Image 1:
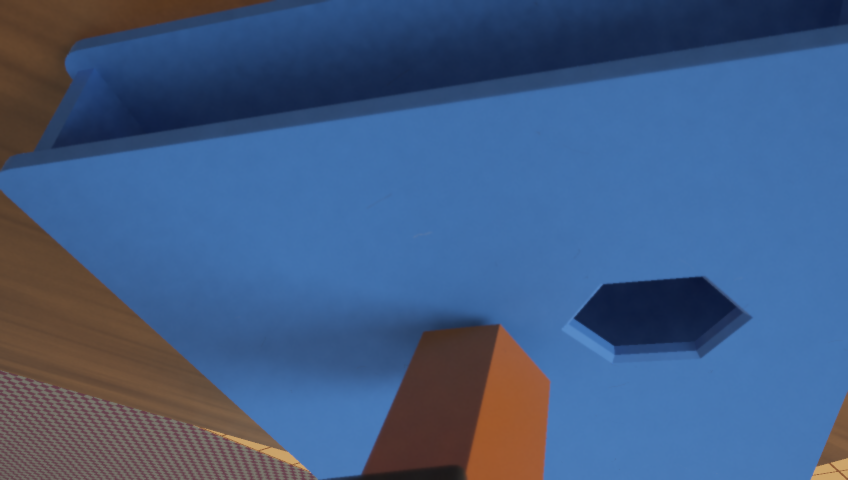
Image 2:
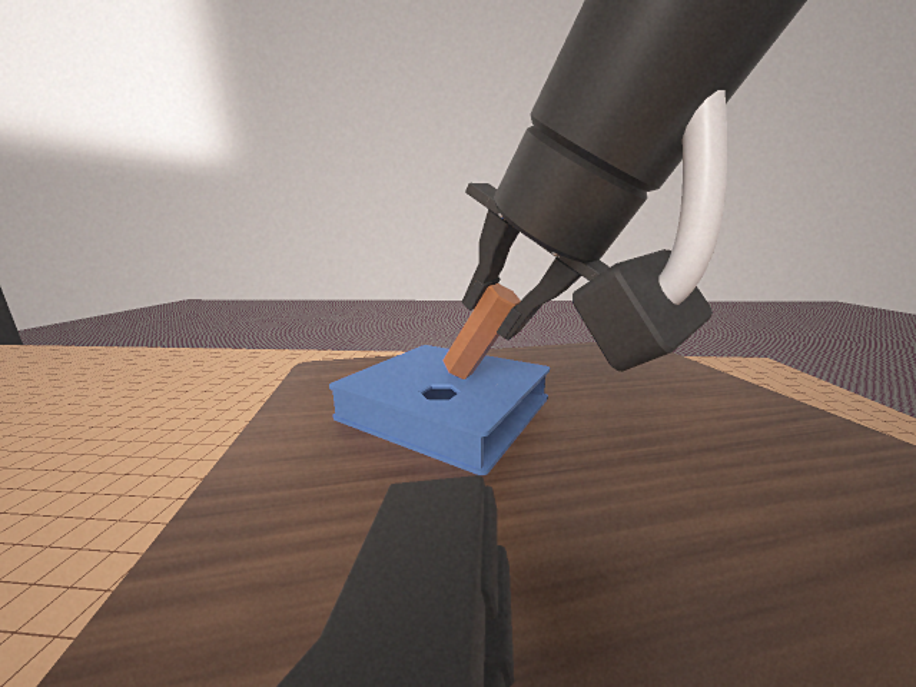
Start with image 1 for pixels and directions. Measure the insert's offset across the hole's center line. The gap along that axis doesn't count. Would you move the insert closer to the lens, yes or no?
Yes
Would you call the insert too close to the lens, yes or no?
No
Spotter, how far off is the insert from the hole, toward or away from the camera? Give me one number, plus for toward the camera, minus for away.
-7 mm
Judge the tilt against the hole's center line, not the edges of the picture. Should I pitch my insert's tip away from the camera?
No.
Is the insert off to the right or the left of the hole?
It's off to the left.
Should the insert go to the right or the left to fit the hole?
It should go to the right.
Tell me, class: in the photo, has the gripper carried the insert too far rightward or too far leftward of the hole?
It has carried it too far leftward.
